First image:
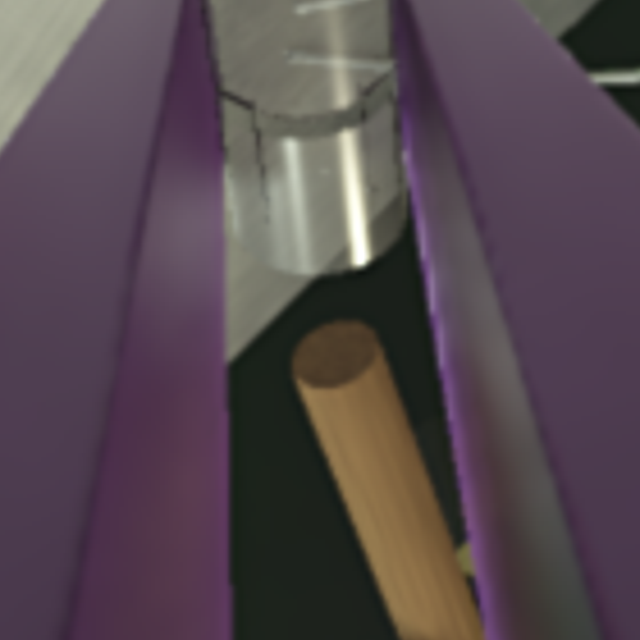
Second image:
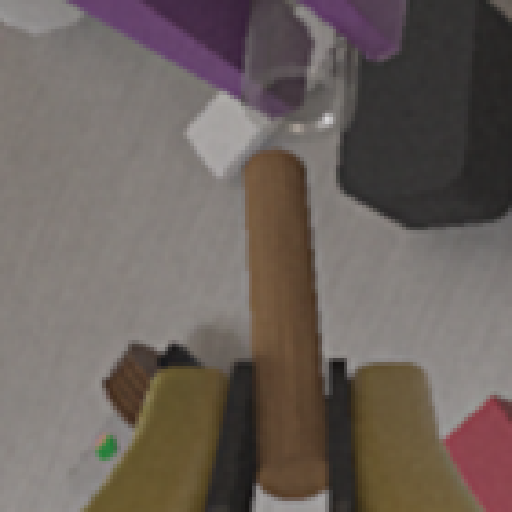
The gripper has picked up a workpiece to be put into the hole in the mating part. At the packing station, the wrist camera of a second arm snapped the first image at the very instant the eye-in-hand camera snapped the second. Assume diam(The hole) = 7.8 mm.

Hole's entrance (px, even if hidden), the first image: [320, 212]
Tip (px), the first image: [334, 354]
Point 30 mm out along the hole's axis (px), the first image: [352, 494]
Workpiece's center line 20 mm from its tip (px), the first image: [405, 536]
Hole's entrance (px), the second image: [298, 104]
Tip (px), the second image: [275, 173]
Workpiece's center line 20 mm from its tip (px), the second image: [284, 307]
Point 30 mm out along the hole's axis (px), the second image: [282, 329]
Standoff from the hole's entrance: 11.4 mm
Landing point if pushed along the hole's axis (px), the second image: [281, 92]
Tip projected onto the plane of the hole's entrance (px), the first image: [321, 237]

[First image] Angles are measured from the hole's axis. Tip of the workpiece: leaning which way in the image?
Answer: Left

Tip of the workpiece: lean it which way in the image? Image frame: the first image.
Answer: Right

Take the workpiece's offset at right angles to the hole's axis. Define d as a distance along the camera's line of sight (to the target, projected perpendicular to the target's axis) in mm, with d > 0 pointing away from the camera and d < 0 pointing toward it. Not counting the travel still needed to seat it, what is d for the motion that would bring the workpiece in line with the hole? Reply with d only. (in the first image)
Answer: 2.6

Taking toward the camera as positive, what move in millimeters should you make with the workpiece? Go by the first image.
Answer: -2.6 mm

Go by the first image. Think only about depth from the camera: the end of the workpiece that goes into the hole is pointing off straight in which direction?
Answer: Away from the camera

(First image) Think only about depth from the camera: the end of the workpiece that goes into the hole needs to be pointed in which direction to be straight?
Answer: Toward the camera

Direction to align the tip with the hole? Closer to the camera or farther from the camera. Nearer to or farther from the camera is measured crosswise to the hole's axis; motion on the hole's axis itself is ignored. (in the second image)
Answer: Farther

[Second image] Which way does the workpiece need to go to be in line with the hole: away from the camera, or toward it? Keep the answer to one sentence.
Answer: It needs to go away from the camera.
